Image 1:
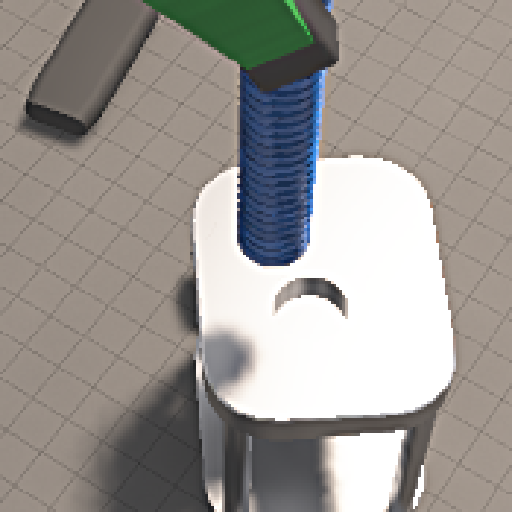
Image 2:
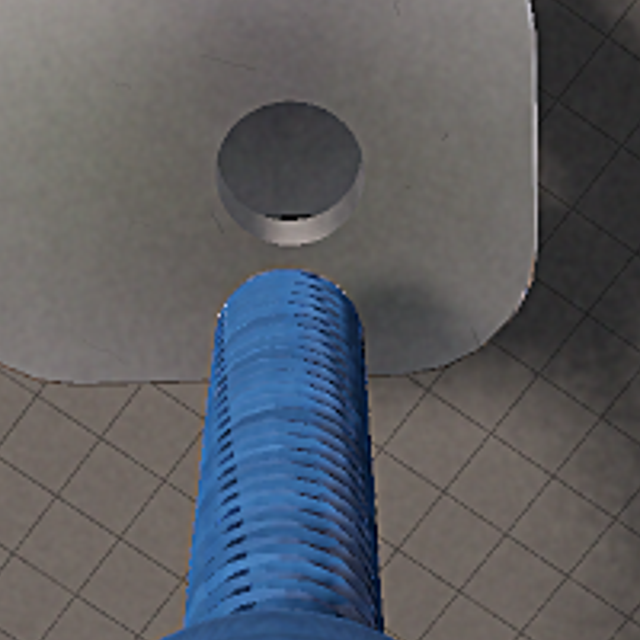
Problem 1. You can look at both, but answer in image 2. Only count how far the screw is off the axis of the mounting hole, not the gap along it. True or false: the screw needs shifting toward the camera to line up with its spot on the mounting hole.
True
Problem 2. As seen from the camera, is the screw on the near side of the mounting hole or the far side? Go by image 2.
far
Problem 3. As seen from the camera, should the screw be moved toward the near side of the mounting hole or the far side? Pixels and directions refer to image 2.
near
